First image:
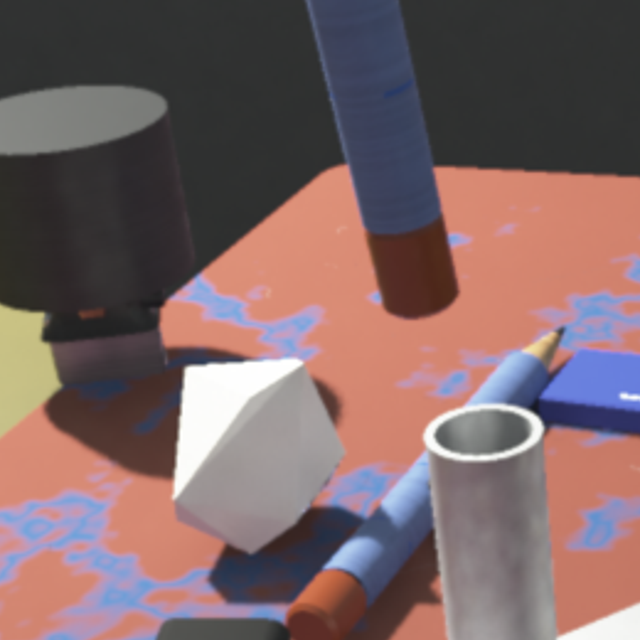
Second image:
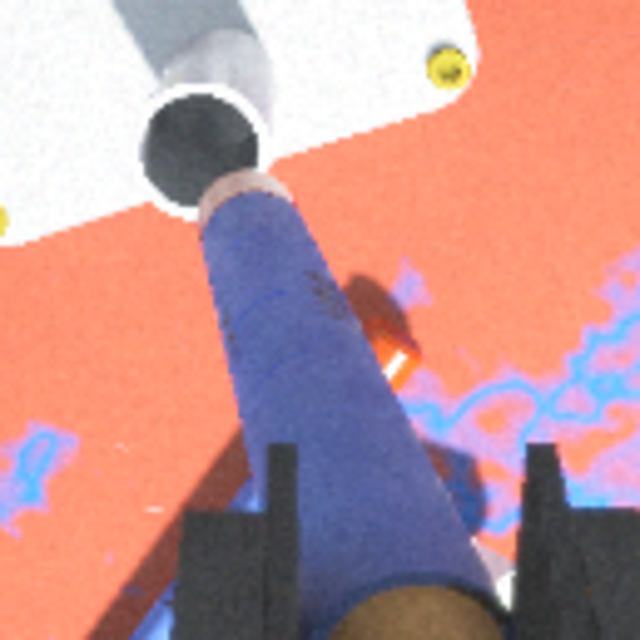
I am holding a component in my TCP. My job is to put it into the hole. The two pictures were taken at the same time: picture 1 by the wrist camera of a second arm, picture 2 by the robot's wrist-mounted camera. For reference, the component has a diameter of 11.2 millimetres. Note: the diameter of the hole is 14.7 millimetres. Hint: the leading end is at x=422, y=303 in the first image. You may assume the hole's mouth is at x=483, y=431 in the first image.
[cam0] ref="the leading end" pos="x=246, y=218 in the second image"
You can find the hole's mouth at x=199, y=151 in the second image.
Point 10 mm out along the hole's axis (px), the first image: x=477, y=369
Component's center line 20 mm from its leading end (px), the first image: x=391, y=171
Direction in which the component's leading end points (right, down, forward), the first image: [0.15, 0.80, 0.59]
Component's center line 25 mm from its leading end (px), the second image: x=265, y=270
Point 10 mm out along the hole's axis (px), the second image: x=193, y=168
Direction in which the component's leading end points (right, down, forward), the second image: [-0.12, -0.38, 0.92]
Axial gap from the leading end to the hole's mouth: 19.8 mm
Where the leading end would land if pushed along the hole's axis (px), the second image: x=252, y=179
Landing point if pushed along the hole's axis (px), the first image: x=435, y=428
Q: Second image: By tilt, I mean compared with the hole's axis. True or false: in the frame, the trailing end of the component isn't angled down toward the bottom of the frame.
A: True
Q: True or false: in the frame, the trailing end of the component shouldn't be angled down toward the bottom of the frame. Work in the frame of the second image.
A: False
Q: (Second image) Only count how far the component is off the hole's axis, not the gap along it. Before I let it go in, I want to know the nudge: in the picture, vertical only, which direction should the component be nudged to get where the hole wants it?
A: Up
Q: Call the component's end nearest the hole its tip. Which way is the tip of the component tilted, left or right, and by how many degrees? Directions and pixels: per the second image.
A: Left, 6 degrees
